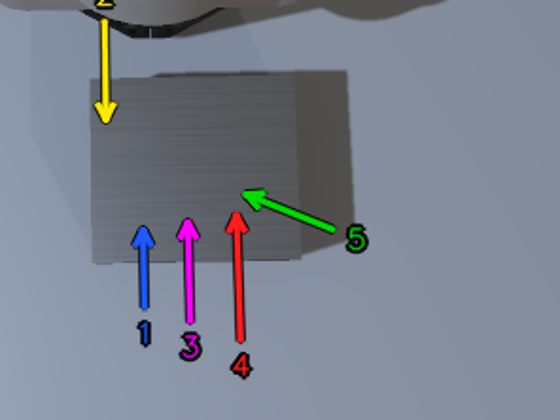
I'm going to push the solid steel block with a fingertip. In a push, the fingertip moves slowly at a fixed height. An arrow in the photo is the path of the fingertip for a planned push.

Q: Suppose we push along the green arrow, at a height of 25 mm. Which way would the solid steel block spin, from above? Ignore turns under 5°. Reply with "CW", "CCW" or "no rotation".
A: no rotation
